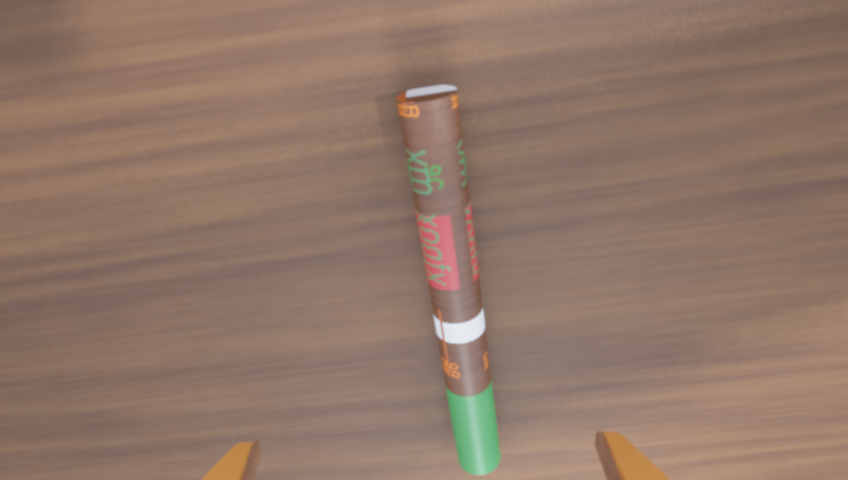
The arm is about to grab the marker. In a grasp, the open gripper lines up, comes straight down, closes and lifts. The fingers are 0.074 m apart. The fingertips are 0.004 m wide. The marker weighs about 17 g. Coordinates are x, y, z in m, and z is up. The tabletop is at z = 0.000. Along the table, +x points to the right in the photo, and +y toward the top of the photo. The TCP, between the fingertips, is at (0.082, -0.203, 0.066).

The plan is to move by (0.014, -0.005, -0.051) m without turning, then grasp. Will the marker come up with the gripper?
No.
